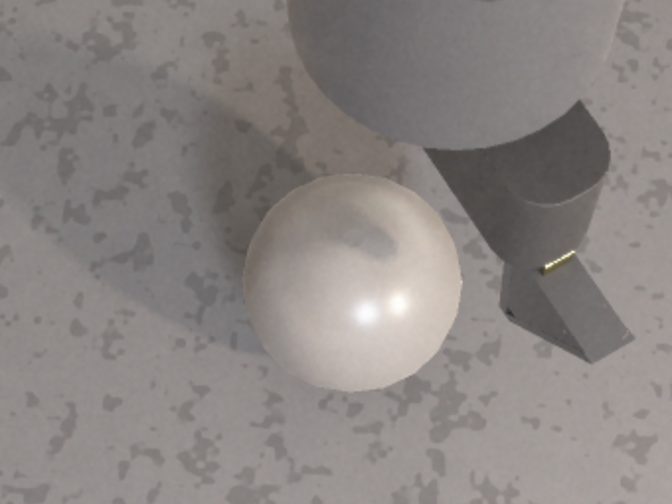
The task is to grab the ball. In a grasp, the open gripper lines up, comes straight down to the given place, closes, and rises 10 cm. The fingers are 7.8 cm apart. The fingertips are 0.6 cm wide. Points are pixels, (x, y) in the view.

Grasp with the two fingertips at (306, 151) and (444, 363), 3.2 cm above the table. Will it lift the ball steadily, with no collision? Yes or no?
Yes
